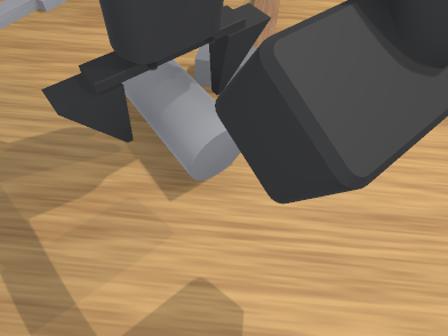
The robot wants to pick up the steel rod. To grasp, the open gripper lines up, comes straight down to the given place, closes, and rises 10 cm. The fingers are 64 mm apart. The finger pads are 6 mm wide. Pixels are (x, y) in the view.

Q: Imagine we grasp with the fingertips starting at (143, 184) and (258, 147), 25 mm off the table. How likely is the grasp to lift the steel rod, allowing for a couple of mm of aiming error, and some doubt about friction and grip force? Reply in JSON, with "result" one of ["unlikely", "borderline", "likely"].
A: {"result": "unlikely"}
